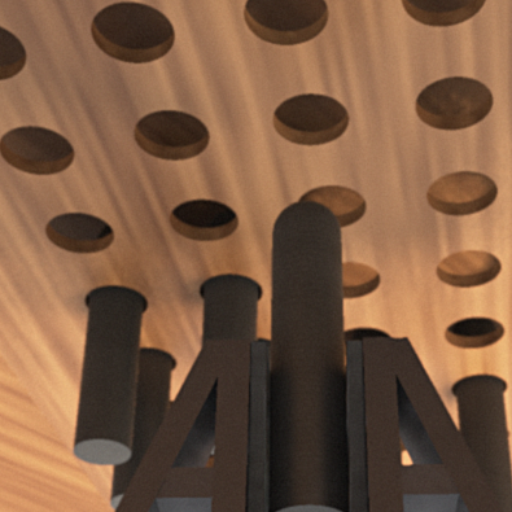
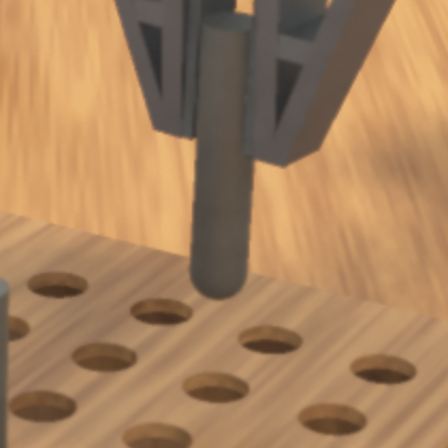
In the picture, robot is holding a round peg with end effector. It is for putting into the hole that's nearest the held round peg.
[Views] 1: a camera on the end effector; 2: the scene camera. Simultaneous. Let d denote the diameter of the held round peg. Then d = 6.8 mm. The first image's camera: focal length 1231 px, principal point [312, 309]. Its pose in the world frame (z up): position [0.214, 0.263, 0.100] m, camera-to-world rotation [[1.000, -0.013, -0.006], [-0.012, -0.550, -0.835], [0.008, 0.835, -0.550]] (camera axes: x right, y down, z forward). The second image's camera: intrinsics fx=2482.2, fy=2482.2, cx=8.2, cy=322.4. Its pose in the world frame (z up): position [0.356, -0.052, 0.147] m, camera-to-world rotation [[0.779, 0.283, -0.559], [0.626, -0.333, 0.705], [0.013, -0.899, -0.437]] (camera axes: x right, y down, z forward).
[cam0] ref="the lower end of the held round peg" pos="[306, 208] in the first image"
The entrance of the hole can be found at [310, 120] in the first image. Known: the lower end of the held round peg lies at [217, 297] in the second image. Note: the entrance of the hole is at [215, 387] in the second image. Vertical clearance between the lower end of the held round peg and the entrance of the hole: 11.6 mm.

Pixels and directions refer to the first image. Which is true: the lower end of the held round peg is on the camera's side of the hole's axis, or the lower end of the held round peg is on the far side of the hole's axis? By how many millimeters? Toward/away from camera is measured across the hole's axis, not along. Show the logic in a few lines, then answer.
The first image: leading end at [306, 208], hole at [310, 120]
The second image: leading end at [217, 297], hole at [215, 387]
Let g be the gap along the axis, d the offset away from the first image's camera, and s the offset to the right in the first image
s ≈ -0.5 mm
In the first image it looks 8.6 mm out along the axis: 0.74 g + 0.67 d = 8.6
In the second image it looks 10.4 mm out along the axis: 0.89 g - 0.38 d - 0.25 s = 10.4
Solving: g = 11.6 mm, d = 0.1 mm
Answer: far side, 0.1 mm
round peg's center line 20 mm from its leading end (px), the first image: [307, 382]
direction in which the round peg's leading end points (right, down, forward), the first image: [-0.01, -0.83, 0.55]
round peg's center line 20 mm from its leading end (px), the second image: [226, 136]
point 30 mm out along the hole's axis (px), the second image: [229, 150]
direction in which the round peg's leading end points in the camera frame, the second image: [-0.02, 0.90, 0.44]
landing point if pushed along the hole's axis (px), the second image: [212, 386]
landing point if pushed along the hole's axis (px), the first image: [306, 120]
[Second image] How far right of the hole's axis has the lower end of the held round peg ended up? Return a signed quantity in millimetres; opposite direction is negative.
-0.4
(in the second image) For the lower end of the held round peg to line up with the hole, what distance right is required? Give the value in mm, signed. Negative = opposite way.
0.4
